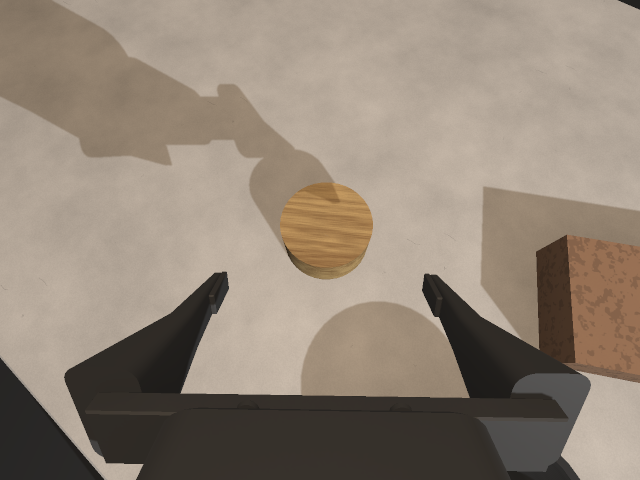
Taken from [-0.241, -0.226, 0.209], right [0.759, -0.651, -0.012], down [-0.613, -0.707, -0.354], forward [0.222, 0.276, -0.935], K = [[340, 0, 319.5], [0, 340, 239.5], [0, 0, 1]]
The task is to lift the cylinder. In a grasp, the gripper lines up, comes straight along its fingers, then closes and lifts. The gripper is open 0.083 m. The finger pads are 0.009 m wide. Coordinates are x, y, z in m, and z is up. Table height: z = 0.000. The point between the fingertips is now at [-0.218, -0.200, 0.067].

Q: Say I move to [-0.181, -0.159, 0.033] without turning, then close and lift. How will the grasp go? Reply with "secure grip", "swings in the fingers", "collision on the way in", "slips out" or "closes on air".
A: closes on air

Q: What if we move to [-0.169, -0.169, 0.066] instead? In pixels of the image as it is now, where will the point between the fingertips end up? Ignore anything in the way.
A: [359, 171]

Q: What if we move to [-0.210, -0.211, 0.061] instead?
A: [355, 291]

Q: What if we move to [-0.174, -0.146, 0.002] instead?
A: [322, 204]
